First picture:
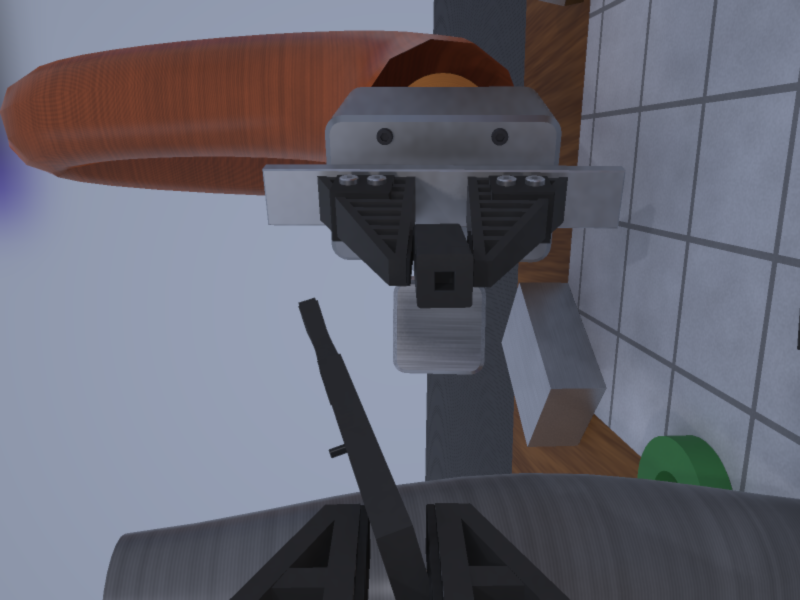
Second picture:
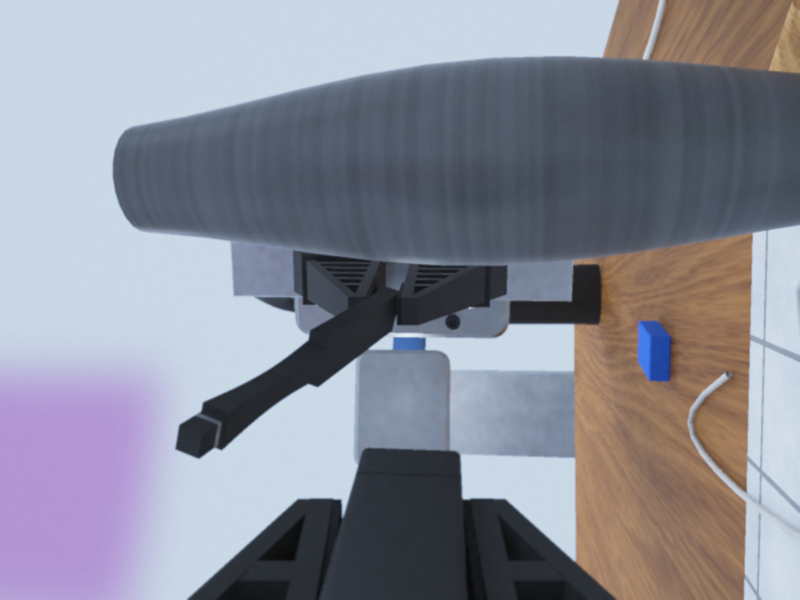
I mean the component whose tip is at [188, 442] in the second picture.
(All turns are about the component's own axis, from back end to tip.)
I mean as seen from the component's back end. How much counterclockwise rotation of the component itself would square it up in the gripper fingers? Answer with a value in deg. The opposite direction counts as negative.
-14
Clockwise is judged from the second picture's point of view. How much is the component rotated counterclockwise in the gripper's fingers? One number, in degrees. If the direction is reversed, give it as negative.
-14
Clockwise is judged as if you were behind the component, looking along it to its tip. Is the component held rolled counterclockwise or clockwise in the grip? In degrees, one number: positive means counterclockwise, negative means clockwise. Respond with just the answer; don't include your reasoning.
14
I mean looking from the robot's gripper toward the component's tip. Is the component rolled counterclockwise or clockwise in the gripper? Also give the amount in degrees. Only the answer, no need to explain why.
counterclockwise, 14 deg
